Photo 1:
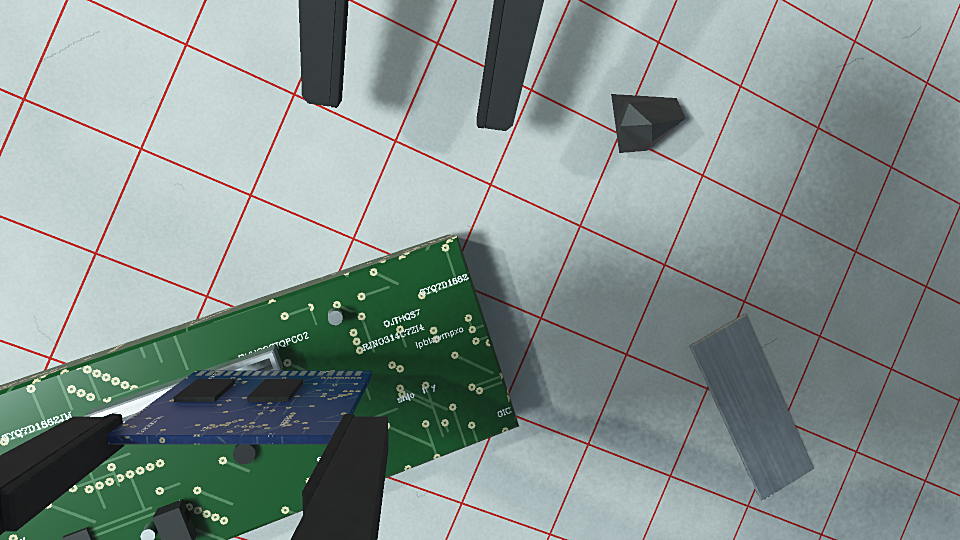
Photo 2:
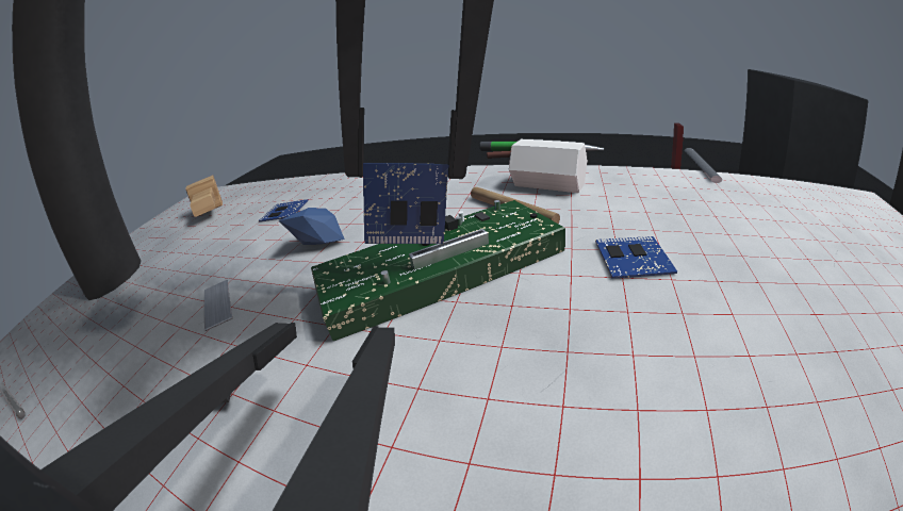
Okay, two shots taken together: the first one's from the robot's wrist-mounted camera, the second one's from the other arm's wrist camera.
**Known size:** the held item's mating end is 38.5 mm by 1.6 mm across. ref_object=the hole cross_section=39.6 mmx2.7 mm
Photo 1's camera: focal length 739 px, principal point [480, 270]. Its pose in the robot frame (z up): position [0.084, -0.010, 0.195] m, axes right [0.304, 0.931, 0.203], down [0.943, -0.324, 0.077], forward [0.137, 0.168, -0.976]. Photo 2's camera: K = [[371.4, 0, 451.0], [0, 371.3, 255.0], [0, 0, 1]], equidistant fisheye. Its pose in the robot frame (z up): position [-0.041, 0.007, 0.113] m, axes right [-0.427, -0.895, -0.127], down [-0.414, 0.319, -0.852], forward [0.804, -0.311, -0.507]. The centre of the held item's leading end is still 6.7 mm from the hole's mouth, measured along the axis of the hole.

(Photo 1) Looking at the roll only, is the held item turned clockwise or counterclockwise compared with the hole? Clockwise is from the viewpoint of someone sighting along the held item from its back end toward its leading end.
Clockwise
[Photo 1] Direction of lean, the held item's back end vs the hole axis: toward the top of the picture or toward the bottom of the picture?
Down
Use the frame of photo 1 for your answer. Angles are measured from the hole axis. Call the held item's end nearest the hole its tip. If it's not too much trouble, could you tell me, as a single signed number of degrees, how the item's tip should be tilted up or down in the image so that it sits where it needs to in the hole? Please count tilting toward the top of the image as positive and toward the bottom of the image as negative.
-4°
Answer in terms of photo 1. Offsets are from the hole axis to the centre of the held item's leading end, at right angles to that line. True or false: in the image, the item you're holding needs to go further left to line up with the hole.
True
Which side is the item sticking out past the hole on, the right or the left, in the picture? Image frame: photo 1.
right
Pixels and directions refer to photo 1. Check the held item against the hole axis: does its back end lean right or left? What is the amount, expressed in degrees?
Left, 12°
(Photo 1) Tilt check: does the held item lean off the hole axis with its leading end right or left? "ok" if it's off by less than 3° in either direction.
Right
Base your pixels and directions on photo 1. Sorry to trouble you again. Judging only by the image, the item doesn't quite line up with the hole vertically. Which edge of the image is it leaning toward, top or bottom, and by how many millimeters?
Top, 5.0 mm
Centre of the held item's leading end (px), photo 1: [283, 373]
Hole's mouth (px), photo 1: [184, 394]
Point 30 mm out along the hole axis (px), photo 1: [153, 433]
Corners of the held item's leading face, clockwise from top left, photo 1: [196, 370], [371, 370], [371, 377], [196, 377]
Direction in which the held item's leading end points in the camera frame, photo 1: [0.00, -0.14, 0.99]
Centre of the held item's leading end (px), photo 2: [404, 243]
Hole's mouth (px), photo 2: [449, 242]
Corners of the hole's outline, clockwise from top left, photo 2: [412, 253], [481, 230], [484, 231], [413, 256]
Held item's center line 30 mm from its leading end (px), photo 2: [405, 183]
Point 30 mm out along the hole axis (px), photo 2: [440, 187]
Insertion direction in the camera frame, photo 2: [0.13, 0.85, 0.51]
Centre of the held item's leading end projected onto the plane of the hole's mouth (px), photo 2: [406, 254]
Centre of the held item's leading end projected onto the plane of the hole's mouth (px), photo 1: [285, 367]
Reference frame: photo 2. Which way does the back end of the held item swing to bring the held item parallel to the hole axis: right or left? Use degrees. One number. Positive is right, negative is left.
-12
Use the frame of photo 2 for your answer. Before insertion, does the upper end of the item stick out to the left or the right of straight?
right
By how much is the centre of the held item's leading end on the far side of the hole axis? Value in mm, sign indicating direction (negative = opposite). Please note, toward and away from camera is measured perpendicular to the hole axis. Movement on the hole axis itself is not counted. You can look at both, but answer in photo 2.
-4.7
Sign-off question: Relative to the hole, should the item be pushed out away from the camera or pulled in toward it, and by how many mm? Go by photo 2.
Out away from the camera, 4.7 mm
